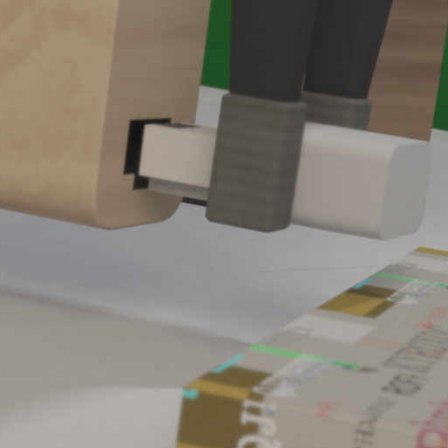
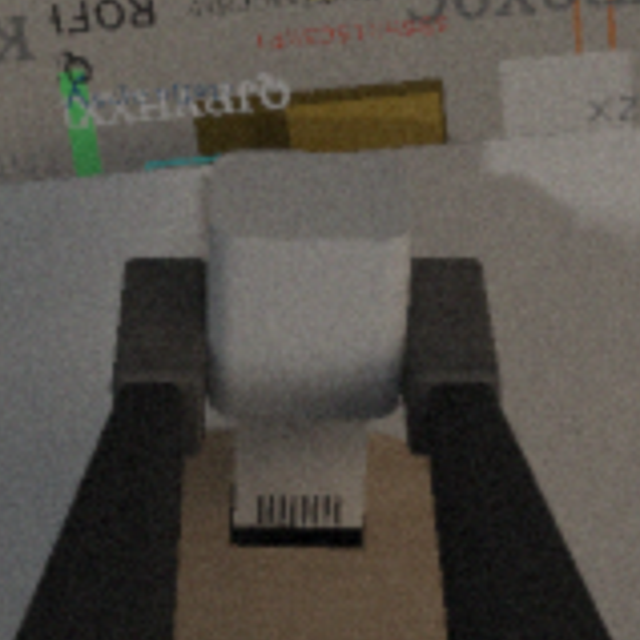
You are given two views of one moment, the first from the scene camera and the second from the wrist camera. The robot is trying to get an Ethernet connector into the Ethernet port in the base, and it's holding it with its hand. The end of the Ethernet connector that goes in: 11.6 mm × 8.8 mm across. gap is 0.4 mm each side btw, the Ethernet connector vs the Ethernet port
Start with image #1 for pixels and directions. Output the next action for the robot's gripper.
It's lined up and straight, so push it straight in.
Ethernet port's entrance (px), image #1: [147, 145]
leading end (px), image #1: [160, 148]
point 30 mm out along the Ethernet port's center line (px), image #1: [357, 181]
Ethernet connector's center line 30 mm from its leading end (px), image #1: [373, 184]
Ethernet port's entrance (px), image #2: [296, 515]
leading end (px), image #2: [297, 499]
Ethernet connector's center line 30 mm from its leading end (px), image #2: [308, 236]
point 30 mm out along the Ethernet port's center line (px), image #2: [309, 255]
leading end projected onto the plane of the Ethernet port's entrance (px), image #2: [296, 515]
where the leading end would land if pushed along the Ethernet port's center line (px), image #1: [147, 145]
